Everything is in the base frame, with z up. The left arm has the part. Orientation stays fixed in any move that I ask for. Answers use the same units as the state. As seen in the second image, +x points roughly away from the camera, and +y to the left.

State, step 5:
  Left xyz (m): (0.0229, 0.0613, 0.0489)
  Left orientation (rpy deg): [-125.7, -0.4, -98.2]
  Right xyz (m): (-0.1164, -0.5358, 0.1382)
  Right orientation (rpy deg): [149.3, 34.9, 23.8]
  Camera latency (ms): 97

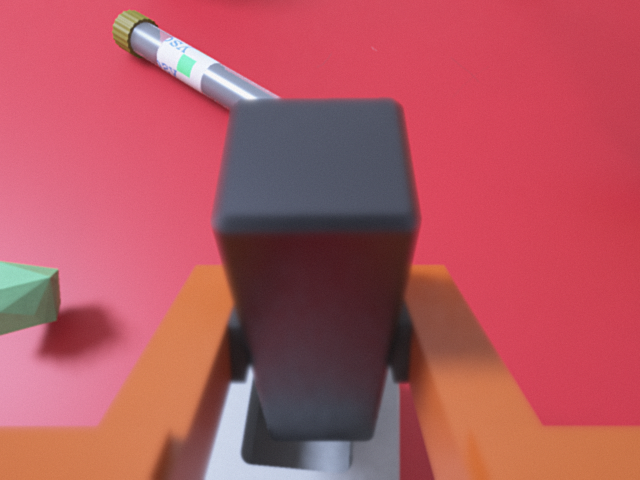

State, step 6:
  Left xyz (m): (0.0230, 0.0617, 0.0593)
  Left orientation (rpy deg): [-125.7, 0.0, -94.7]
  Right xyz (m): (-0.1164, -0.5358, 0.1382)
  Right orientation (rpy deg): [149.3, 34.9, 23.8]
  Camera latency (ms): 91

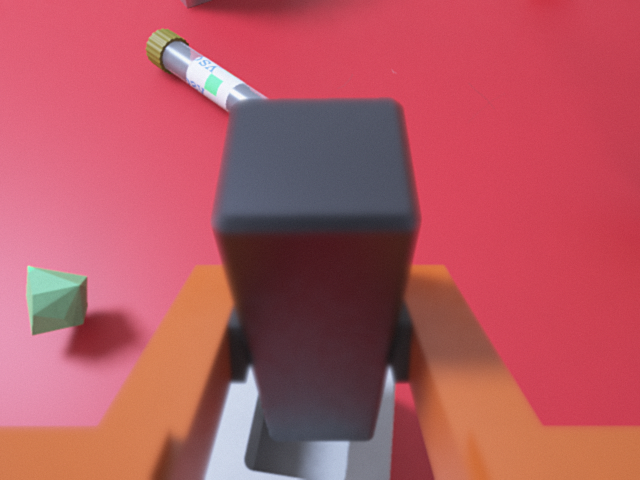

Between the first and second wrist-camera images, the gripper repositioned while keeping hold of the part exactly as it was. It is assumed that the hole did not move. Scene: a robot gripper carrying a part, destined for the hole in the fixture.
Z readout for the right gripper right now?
0.1382 m

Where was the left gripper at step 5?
(0.0229, 0.0613, 0.0489)

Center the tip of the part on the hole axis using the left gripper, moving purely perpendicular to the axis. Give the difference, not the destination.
(-0.0031, 0.0048, 0.0000)

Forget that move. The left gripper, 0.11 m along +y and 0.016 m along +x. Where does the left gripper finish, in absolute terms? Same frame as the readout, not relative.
(0.0390, 0.1717, 0.0593)

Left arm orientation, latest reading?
[-125.7, 0.0, -94.7]
